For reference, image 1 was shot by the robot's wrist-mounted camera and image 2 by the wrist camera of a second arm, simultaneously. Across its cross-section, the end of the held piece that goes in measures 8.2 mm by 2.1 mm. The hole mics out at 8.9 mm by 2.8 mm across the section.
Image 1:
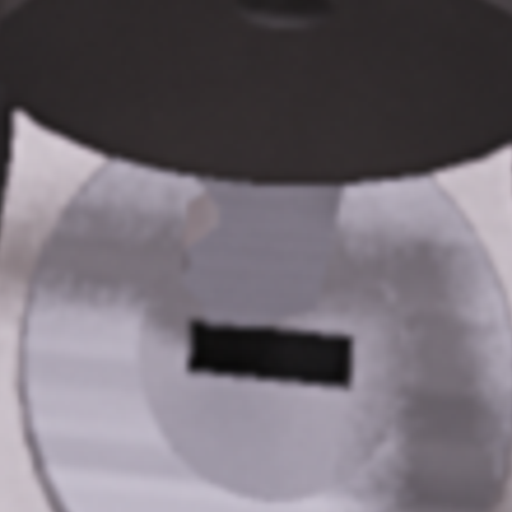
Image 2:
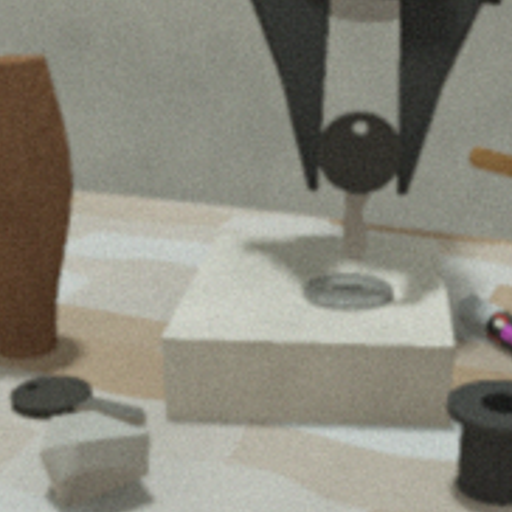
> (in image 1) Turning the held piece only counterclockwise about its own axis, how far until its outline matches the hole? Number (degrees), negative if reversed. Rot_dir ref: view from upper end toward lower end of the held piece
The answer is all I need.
-2
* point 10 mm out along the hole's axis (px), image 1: [282, 291]
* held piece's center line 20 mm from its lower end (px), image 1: [254, 155]
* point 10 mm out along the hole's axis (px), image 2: [348, 254]
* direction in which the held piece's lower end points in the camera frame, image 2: [-0.03, 0.93, 0.38]
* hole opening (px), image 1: [270, 354]
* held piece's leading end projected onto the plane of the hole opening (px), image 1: [224, 350]
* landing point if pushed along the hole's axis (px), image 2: [356, 287]
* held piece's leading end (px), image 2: [357, 262]
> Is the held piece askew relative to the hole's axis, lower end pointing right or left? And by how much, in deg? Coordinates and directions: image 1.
0°
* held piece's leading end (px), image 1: [231, 302]
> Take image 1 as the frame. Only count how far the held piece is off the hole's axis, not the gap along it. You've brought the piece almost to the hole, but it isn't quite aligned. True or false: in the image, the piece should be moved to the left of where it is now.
False
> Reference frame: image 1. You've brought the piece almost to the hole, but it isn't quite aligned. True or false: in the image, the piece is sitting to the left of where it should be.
True
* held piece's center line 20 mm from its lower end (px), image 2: [358, 195]
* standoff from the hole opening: 7.8 mm
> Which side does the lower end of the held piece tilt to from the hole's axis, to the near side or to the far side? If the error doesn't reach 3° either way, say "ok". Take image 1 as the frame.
ok
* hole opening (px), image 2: [348, 286]
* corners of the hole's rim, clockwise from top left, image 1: [189, 318], [353, 335], [352, 390], [186, 373]
